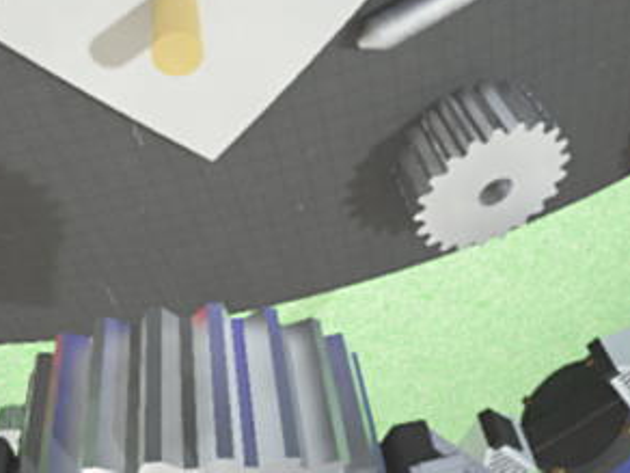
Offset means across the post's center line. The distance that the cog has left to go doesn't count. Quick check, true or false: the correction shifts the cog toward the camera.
True
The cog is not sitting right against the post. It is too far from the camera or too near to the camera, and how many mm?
Too far from the camera, by 31.5 mm.
